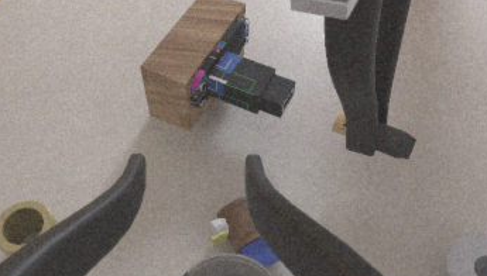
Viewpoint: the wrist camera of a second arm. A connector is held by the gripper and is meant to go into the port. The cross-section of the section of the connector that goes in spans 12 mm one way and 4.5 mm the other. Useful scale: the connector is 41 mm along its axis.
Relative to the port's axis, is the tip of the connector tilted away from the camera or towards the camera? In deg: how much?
away, 1 deg
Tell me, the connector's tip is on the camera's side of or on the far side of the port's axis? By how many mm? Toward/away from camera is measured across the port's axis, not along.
Hard to tell from this view: somewhere between 4.0 mm to the camera's side and 12.0 mm to the far side. I'd look again from closer, or from another side.
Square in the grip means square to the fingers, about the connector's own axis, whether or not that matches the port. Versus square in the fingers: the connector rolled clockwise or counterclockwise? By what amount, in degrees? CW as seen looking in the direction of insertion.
Unclear from this view: somewhere between 5 deg clockwise and 25 deg counterclockwise. A closer look or another angle would help.
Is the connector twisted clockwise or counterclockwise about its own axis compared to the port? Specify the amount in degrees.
Hard to tell from this view: somewhere between 24 deg clockwise and 6 deg counterclockwise. I'd look again from closer, or from another side.
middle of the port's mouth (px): (288,99)
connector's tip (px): (336,120)
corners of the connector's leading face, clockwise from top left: (340,110), (339,115), (331,130), (332,125)
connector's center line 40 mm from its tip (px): (410,148)
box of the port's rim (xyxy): [283, 89, 292, 110]
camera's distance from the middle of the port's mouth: 29.1 cm
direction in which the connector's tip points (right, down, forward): [-0.88, -0.37, 0.31]
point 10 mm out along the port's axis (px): (305,106)
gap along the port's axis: 28.0 mm
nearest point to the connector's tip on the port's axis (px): (336,118)
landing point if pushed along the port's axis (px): (287,102)
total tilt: 1 deg
